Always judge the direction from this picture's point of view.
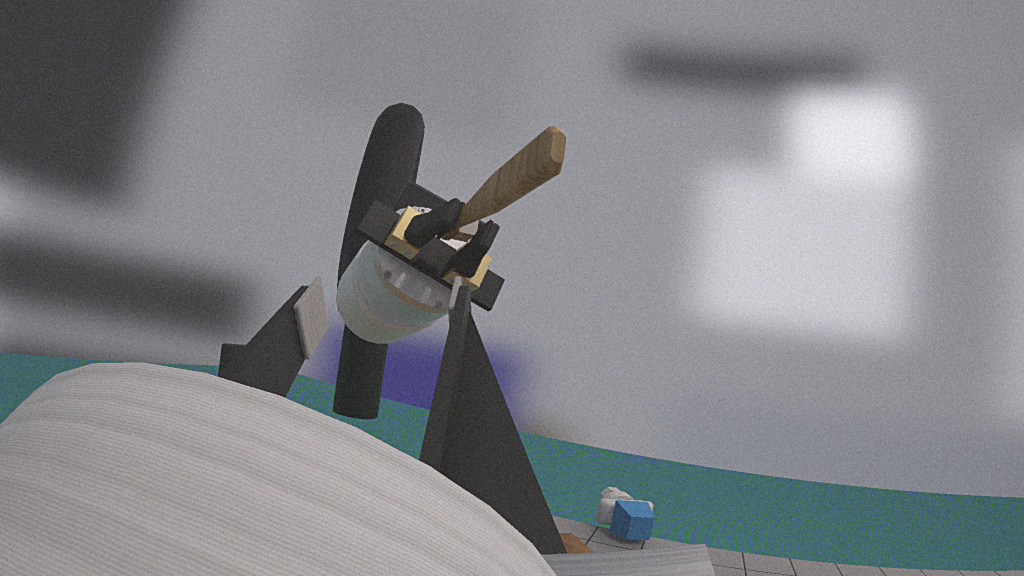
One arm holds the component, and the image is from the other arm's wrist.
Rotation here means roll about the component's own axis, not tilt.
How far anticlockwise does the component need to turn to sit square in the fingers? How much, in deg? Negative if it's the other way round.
-20
